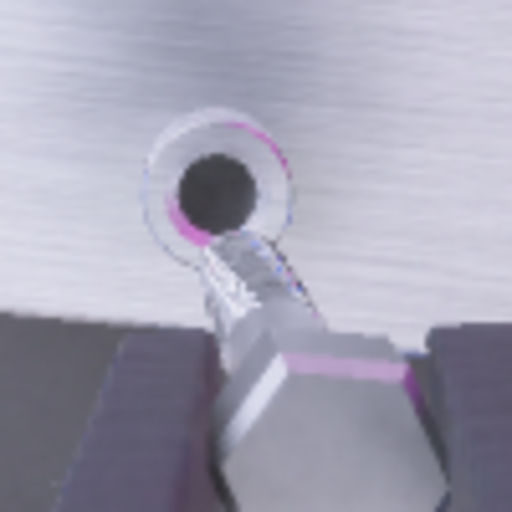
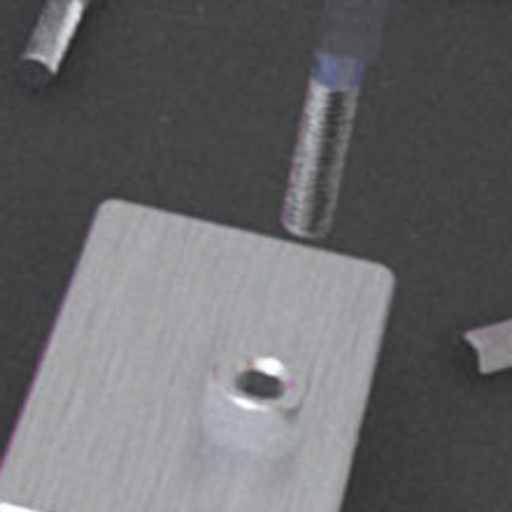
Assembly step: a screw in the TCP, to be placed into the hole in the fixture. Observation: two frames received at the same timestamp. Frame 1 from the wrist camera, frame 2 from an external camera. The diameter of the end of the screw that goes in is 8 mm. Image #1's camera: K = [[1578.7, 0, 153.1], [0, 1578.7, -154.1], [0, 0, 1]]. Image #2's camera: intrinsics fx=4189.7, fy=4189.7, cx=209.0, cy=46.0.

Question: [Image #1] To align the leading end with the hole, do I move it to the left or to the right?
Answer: Left
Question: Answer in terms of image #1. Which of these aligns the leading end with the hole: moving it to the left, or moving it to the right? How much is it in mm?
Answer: Left, 1.8 mm
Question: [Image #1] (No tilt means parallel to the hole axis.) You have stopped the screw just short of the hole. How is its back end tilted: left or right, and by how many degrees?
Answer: Right, 3.9°
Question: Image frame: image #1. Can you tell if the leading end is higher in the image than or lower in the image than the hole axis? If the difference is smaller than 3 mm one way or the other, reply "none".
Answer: none
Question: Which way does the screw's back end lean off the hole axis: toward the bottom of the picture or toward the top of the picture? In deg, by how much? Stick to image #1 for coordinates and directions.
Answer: Up, 0.6°
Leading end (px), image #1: (242,273)
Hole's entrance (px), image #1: (217,196)
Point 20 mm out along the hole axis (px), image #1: (220,233)
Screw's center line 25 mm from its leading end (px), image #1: (276,347)
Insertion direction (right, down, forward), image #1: [0.03, 0.05, 1.00]
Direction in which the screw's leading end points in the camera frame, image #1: [-0.04, 0.06, 1.00]
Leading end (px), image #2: (305,225)
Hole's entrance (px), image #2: (261,378)
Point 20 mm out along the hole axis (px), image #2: (283,279)
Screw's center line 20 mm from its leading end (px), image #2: (327,117)
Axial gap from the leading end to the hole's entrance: 29.7 mm
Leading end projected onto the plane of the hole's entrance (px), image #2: (271,373)
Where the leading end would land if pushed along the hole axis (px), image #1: (234,211)
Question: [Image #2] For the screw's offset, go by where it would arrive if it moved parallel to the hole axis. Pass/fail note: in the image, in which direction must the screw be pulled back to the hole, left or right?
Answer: Left
